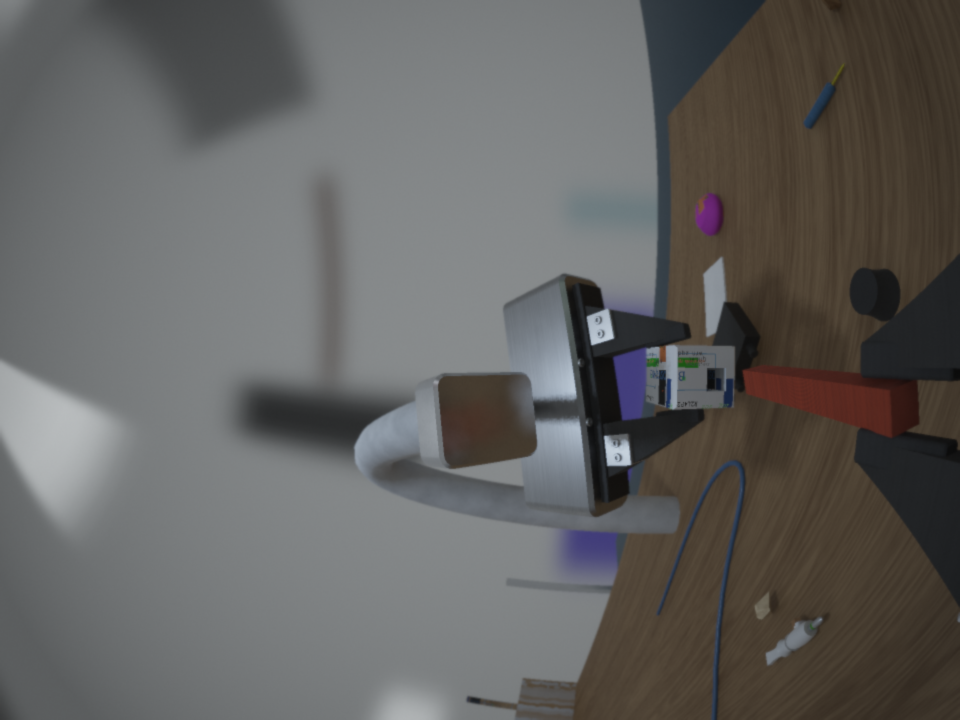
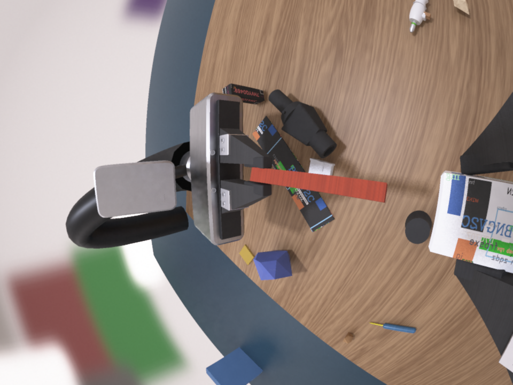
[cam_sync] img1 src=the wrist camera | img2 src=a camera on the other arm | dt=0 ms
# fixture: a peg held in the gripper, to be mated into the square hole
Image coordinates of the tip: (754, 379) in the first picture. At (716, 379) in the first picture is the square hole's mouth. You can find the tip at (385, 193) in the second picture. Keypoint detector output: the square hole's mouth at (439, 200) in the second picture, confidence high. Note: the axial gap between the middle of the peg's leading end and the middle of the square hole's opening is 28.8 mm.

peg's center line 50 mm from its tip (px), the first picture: (818, 390)
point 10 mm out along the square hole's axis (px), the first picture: (727, 380)
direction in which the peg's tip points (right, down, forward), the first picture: [0.29, -0.02, 0.96]
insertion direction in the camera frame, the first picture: [0.09, 0.01, 1.00]
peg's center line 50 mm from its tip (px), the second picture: (302, 181)
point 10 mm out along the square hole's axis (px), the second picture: (419, 197)
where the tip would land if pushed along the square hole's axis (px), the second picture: (438, 202)
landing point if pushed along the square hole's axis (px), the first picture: (720, 376)
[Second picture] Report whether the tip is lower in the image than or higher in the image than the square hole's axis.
lower
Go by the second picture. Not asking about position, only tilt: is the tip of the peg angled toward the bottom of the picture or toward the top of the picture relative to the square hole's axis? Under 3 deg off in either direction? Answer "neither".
neither
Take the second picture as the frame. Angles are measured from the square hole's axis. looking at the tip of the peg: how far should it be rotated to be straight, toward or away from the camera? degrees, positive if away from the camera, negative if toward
-12°
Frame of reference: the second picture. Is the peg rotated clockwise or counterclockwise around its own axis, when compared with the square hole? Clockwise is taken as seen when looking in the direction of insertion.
counterclockwise
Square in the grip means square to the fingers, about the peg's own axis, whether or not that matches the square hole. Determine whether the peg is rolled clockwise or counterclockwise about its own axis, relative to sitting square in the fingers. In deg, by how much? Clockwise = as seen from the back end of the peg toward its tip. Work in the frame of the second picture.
counterclockwise, 13 deg
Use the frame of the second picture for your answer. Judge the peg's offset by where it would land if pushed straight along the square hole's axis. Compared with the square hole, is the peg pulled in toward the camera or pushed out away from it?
Pushed out
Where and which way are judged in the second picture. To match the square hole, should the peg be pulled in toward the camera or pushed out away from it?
Pulled in
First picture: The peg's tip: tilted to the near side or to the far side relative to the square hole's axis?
far side
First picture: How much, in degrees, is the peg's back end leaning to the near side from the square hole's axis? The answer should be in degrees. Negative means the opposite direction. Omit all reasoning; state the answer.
12
